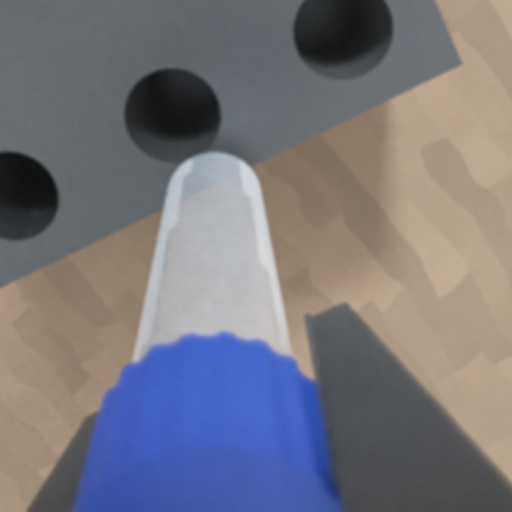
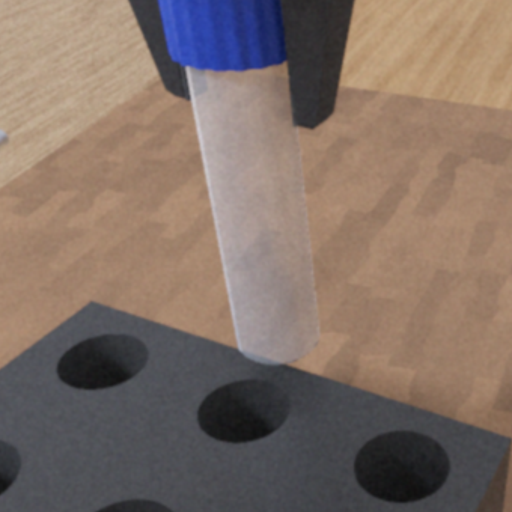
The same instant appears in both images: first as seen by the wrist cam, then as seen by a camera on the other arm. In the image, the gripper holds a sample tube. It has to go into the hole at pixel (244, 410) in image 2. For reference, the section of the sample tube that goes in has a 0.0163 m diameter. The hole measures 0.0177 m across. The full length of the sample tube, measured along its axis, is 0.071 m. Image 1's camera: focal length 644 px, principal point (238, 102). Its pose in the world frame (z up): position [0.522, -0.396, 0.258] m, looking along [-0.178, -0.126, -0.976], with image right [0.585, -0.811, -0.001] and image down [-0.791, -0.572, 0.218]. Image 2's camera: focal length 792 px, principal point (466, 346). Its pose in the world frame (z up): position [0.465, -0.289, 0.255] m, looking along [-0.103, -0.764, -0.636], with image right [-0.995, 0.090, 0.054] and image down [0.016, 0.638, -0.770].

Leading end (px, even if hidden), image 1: (214, 195)
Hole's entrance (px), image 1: (172, 116)
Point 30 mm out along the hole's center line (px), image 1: (150, 169)
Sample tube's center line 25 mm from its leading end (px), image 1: (213, 260)
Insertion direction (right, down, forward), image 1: [0.00, -0.22, 0.98]
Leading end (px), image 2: (279, 342)
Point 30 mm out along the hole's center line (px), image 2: (222, 283)
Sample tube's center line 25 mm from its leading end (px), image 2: (264, 235)
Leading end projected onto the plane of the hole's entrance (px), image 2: (282, 363)
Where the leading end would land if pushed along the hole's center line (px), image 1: (215, 184)

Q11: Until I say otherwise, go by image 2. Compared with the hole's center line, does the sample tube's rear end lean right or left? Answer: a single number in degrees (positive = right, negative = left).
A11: -1

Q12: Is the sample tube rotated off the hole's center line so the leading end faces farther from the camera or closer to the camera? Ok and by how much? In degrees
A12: 2° closer

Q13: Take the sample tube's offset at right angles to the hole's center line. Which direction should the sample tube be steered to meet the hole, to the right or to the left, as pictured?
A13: It should be steered to the left.

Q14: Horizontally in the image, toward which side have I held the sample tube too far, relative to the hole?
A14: The right.

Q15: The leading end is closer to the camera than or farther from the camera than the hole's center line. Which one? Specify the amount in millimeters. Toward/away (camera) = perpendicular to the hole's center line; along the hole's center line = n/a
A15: 12.3 mm farther

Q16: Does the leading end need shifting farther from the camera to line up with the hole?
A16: No
